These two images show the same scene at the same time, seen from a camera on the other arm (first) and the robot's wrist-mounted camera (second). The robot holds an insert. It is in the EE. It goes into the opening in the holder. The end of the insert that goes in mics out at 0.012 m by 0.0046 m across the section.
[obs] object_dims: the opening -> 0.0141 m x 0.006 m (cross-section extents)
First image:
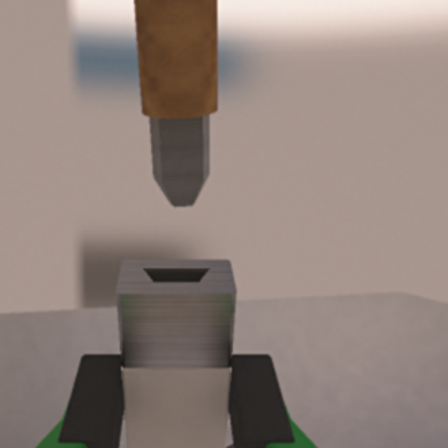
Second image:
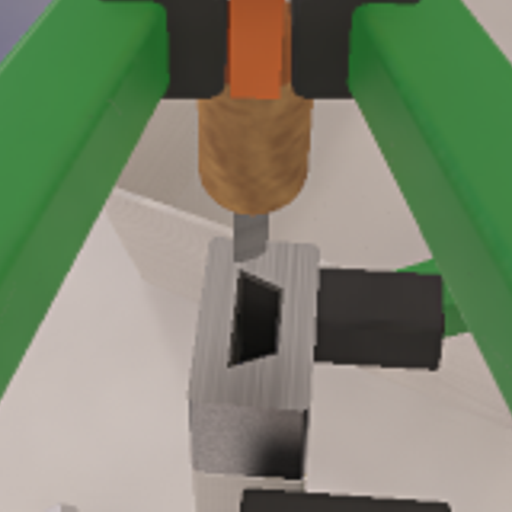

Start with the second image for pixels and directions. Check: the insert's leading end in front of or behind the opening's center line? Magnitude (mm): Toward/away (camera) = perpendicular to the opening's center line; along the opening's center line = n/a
Behind, 1.5 mm
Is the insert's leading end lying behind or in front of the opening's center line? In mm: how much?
Behind, 1.5 mm
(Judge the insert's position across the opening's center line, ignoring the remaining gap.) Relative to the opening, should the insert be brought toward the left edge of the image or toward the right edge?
It should be brought toward the right edge.
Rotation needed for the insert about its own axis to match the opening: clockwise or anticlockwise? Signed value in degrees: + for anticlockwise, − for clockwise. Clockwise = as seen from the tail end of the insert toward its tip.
-3
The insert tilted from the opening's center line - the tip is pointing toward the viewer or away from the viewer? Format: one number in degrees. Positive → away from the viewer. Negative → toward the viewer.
3
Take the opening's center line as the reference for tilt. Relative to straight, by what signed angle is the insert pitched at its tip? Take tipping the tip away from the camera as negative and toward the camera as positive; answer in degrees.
-3°
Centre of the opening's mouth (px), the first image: (176, 275)
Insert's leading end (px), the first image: (183, 205)
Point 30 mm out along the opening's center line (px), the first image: (176, 137)
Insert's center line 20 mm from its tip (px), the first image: (179, 104)
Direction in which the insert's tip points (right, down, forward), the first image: [0.04, 0.84, 0.54]
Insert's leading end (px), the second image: (251, 244)
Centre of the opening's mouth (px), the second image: (257, 318)
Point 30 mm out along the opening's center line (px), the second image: (258, 192)
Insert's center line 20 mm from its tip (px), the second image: (253, 160)
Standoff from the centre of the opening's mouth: 16.0 mm
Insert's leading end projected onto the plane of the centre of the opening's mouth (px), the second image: (251, 308)
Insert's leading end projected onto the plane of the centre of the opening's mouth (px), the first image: (182, 273)
